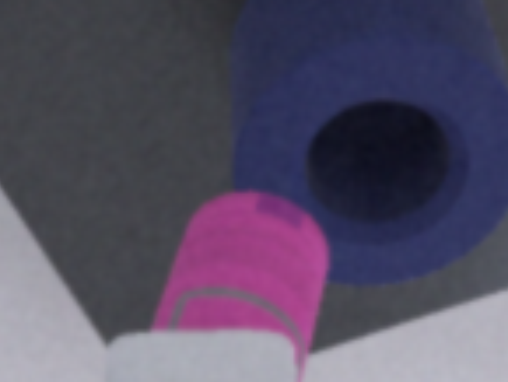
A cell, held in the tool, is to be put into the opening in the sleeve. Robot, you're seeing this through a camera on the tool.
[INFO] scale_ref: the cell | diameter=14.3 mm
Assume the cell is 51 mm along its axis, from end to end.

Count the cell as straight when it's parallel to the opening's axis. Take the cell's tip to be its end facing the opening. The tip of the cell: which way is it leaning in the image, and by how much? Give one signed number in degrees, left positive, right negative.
-12°
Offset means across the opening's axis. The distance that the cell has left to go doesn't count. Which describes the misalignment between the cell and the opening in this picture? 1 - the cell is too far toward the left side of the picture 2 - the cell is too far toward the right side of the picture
1
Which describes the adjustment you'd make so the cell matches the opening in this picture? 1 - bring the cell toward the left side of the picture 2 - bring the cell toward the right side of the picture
2
